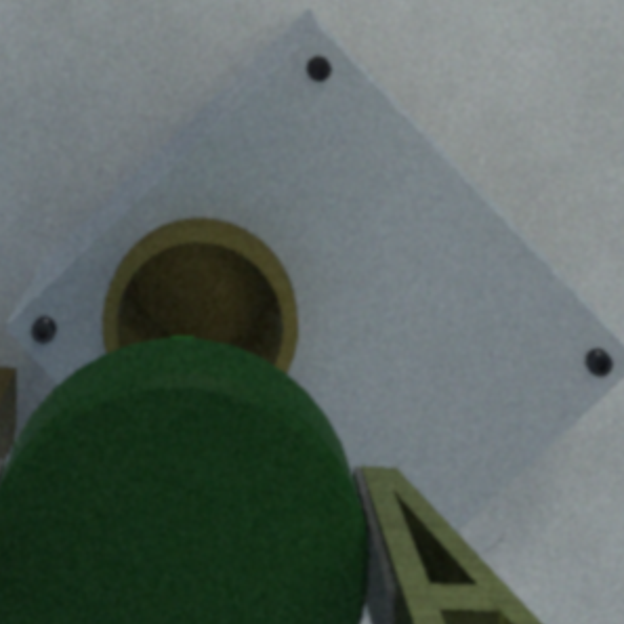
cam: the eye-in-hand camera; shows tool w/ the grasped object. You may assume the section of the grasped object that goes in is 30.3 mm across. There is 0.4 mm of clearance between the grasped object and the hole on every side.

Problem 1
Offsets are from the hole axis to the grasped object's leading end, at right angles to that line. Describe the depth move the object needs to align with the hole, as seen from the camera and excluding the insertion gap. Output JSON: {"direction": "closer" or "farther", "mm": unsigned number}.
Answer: {"direction": "farther", "mm": 5.4}

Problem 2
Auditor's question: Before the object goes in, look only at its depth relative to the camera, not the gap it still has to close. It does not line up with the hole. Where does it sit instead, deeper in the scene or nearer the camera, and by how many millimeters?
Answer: Nearer the camera, 5.4 mm

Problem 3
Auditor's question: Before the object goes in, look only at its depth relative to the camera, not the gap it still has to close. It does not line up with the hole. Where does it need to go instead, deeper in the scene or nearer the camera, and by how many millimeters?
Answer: Deeper in the scene, 5.4 mm

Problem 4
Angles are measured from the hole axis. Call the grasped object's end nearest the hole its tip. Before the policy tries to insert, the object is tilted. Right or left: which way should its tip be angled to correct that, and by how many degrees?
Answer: Right, 4 degrees

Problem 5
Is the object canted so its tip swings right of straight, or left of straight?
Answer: Left

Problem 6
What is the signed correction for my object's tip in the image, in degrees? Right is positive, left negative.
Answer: 4°
